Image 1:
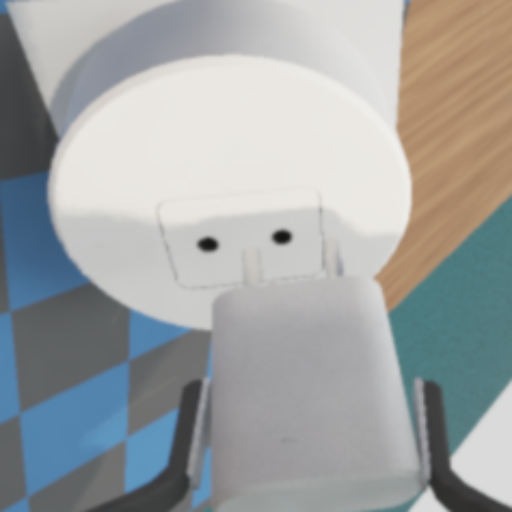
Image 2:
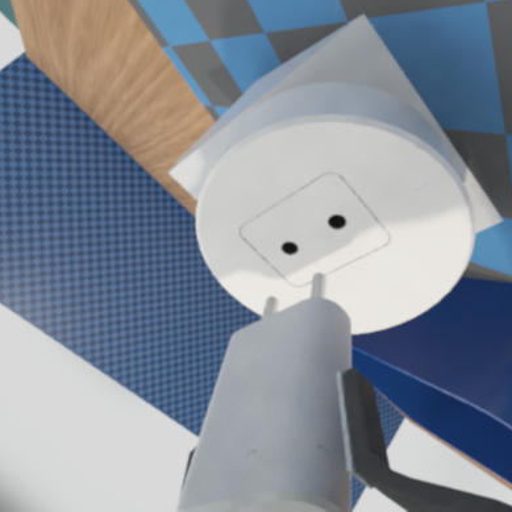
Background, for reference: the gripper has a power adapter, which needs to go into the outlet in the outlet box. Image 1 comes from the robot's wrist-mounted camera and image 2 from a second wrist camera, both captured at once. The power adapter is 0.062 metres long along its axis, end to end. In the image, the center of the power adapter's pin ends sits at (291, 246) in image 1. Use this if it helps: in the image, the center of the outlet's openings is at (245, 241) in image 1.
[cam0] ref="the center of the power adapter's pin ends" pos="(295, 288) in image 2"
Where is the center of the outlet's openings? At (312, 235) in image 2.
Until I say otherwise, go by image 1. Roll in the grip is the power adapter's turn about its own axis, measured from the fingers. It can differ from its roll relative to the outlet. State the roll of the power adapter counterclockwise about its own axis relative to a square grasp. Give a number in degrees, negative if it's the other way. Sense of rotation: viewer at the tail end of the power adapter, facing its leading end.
0
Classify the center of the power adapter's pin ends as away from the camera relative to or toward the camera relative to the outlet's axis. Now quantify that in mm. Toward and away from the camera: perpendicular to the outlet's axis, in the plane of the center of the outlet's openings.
toward, 8 mm
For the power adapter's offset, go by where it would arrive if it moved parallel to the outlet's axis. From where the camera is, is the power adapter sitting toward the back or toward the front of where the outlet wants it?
front
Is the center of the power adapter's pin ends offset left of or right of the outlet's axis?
right
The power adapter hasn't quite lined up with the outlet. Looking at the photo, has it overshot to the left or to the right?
It has overshot to the right.
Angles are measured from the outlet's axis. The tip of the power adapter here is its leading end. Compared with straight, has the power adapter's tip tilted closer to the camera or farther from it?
Closer to the camera.
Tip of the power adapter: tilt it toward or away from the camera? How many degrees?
Away, 2°
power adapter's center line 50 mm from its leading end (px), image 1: (312, 440)
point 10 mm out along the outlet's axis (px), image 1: (246, 269)
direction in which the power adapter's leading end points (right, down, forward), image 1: [-0.12, -0.74, 0.66]
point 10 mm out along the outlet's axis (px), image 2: (310, 256)
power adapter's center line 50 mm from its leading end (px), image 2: (265, 459)
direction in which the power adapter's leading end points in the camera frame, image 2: [0.17, -0.51, 0.84]
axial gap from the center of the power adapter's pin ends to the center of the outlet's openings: 11 mm
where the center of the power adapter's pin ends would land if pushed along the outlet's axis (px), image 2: (298, 264)
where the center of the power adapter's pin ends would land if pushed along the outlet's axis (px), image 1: (287, 215)
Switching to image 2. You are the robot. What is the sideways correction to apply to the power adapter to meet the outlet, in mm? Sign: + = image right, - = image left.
+3 mm
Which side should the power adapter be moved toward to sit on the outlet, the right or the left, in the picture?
right
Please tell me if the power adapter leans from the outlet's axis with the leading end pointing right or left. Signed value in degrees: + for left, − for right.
-1
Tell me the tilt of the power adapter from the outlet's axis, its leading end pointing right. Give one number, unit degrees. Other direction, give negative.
1
